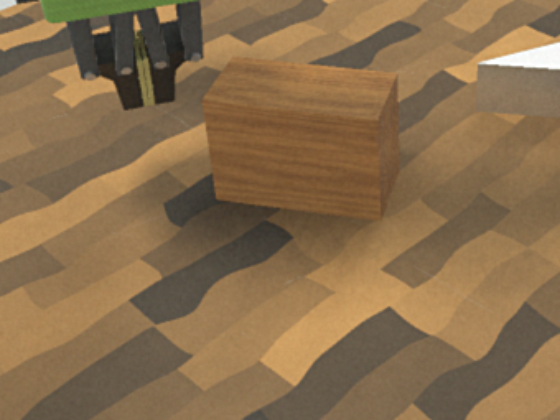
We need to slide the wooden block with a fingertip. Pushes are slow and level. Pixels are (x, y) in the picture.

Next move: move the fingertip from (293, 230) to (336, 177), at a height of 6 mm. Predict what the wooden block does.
It slides, and turns counterclockwise by about 35° (seen from above).
